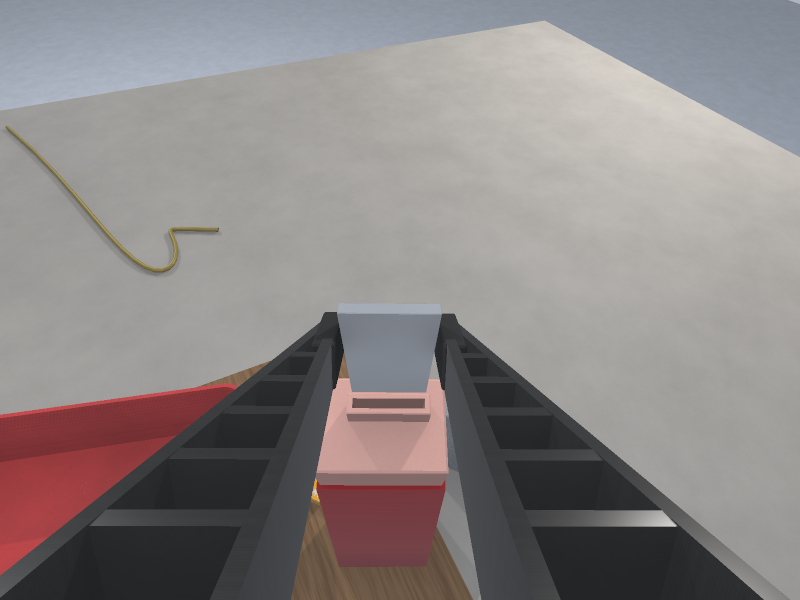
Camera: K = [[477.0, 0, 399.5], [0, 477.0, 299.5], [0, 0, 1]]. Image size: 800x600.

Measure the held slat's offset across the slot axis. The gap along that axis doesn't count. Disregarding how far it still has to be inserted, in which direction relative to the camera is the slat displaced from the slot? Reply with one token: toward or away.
away
